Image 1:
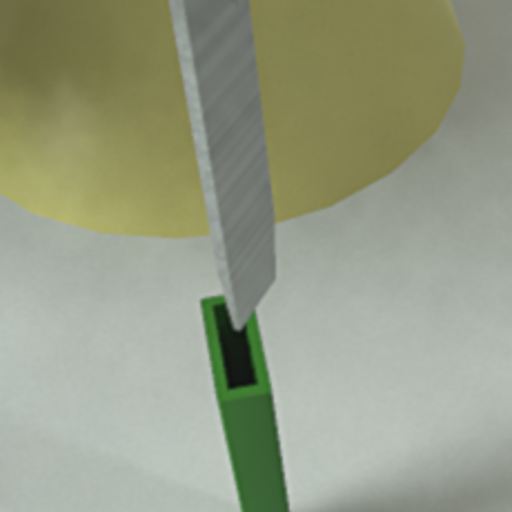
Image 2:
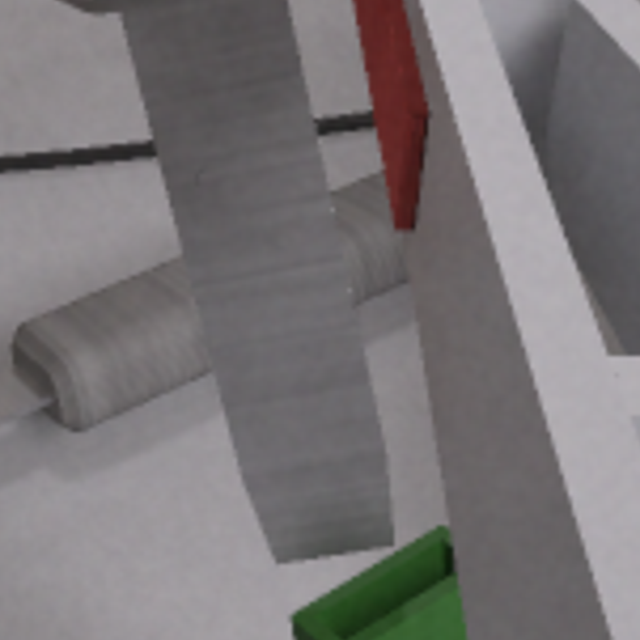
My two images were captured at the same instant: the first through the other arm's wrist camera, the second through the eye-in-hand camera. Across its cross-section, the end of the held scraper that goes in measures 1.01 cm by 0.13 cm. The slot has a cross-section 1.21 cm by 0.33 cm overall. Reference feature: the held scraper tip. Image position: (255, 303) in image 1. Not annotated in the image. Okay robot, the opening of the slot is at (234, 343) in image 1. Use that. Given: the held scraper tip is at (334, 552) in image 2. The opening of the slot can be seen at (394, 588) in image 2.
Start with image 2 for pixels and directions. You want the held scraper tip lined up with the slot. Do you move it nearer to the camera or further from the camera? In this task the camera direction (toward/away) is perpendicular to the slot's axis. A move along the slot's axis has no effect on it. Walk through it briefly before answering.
Image 2: tip at (334, 552), slot at (394, 588)
Image 1: tip at (255, 303), slot at (234, 343)
Let g be the gap along the axis, d the offset away from image 2's camera, and s the offset to the right in image 2
s ≈ -3.8 mm
In image 2 it looks 2.7 mm out along the axis: 0.77 g + 0.64 d + 0.01 s = 2.7
In image 1 it looks 3.8 mm out along the axis: 0.65 g - 0.45 d - 0.62 s = 3.8
Solving: g = 2.8 mm, d = 0.9 mm
Answer: Nearer

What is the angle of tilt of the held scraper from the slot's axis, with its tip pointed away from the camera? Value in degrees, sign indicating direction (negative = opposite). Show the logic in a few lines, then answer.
If it were straight, the held scraper would be seen about 51° from end-on
It's seen about 49° from end-on
Its top leans 51 - 49 = 2° nearer to the camera, so its tip points further from the camera
Answer: 2

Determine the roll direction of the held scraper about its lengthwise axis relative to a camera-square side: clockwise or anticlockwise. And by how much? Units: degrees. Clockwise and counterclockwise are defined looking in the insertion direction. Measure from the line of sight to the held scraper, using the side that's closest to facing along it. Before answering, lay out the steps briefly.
Across its tip, its midline runs from (275, 561) to (394, 543)
Square to the camera, that would run from (276, 564) to (393, 540)
So it's rolled about 4° clockwise
Answer: Clockwise, 4°

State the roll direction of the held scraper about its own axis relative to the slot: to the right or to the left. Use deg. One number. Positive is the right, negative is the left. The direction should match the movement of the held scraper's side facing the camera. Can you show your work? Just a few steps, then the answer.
Across its tip, its midline runs from (275, 561) to (394, 543)
Matched to the slot, that would run from (289, 584) to (379, 521)
So it's rolled about 35° to the left
Answer: -35

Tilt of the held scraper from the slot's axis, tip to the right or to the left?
Right

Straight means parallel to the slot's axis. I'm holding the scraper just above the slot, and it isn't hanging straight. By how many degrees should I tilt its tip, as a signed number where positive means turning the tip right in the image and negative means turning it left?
-4°
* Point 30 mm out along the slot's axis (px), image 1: (192, 112)
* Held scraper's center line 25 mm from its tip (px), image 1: (224, 93)
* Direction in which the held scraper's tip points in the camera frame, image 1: [0.05, 0.65, 0.76]
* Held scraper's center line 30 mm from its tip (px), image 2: (248, 191)
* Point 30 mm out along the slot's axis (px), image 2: (348, 214)
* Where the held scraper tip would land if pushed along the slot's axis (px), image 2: (339, 584)
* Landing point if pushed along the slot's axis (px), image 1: (258, 321)

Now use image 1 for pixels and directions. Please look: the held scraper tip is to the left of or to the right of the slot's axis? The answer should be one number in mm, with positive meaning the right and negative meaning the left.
2.9

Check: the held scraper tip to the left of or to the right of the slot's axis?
Right
